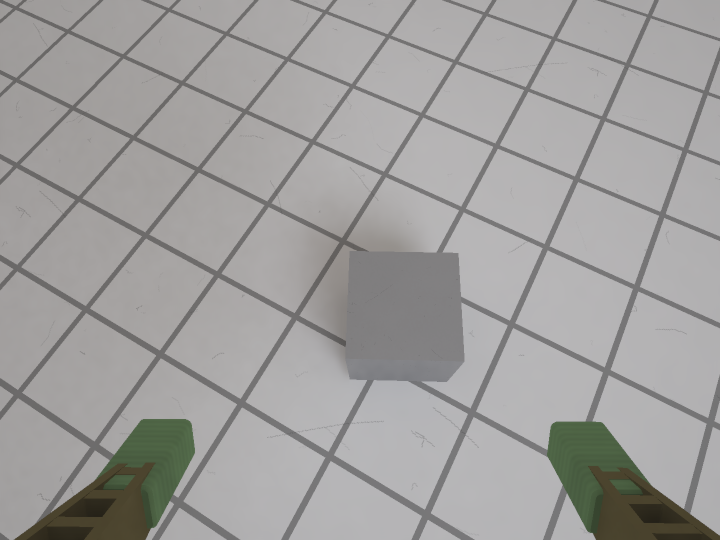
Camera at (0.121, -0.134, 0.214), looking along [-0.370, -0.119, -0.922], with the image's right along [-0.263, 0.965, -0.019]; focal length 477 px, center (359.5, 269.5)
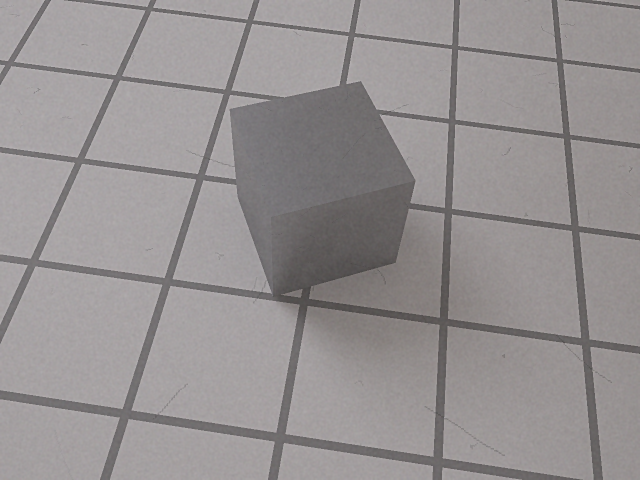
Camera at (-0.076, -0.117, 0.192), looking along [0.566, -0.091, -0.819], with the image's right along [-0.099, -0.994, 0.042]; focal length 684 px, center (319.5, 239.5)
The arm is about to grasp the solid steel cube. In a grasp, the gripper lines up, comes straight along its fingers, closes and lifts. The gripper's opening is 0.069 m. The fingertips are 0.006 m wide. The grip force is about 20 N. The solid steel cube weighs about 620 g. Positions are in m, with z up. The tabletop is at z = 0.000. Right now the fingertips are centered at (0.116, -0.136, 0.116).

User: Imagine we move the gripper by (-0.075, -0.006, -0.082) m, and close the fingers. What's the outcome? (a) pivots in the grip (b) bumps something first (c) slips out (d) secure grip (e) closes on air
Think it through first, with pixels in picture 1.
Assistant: Open fingertips: (319, 261) and (486, 261)
Their height above the table: 0.034 m
Way in: clear.
The fingers overlap it by 0.014 m from their tips.
Width at the pads: 0.042 m
Once gripped, the pads press on it head-on.
Weight: about 620 g
Center of mass: (400, 320)
The pads can hold that.
Answer: d
